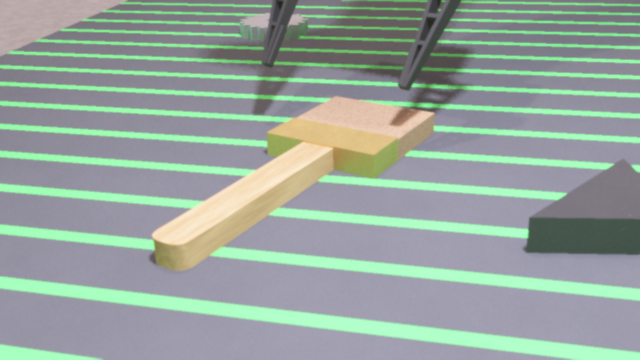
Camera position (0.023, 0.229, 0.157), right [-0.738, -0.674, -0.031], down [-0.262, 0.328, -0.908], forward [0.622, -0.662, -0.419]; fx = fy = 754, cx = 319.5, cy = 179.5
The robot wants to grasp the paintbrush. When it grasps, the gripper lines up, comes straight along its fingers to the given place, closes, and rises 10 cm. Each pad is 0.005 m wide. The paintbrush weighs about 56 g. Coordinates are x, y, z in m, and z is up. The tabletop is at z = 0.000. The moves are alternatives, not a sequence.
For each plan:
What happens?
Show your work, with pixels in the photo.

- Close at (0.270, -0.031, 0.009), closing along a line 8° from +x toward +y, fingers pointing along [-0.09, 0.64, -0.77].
Open fingertips: (253, 135) and (386, 165)
Their height above the table: 0.009 m
Way in: clear.
The fingers overlap it by 0.008 m from their tips.
Width at the pads: 0.064 m
Once gripped, the pads press on it head-on.
Weight: about 56 g
Center of mass: (321, 153)
The pads can hold that.
Answer: It's held firmly, and lifts cleanly.

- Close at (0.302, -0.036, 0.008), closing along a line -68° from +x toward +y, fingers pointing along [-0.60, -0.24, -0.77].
Open fingertips: (243, 163) and (305, 110)
Their height above the table: 0.008 m
Way in: clear.
The fingers overlap it by 0.004 m from their tips.
They meet a corner or a slope.
That's too steep for friction to hold.
Answer: It slips out as the fingers close.
